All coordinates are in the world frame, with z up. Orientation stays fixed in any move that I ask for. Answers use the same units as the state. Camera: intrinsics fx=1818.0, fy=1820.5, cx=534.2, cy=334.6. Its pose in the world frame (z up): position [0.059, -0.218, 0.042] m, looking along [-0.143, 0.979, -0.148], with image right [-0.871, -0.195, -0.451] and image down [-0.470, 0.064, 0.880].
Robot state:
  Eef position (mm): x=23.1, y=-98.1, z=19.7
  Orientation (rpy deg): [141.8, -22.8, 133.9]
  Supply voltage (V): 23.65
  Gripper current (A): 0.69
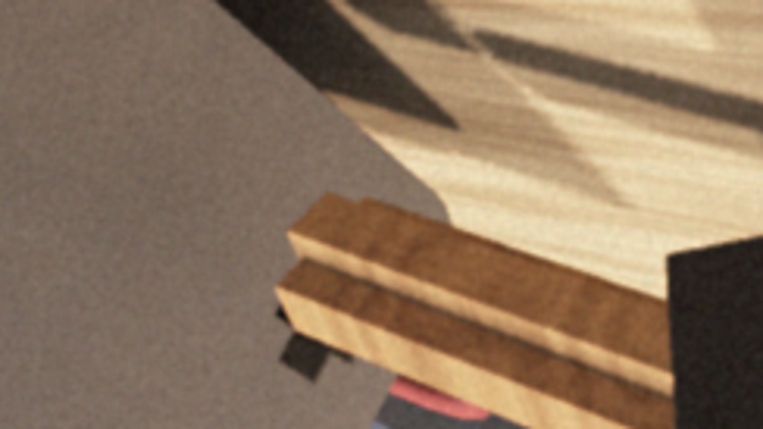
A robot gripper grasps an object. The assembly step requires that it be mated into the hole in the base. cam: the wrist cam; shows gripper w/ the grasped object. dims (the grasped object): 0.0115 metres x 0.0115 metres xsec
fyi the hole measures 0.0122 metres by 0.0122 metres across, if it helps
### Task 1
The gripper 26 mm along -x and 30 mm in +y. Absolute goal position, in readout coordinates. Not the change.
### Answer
x=-2.9, y=-68.1, z=19.7
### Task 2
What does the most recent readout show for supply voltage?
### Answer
23.65 V
